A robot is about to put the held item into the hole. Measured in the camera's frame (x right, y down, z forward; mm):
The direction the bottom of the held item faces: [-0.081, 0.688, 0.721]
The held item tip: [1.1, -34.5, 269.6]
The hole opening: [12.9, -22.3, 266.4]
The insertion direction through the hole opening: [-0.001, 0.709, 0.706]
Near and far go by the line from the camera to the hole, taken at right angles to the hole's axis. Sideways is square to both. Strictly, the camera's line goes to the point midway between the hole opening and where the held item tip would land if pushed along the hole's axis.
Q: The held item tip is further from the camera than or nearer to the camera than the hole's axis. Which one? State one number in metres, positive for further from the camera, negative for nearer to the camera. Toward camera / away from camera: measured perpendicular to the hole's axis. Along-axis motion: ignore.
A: 0.0105

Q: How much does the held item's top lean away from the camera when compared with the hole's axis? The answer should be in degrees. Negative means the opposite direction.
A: -1

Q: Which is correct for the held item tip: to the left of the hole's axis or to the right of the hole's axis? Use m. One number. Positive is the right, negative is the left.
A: -0.0121

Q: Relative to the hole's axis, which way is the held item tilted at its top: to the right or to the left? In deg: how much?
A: right, 5 degrees
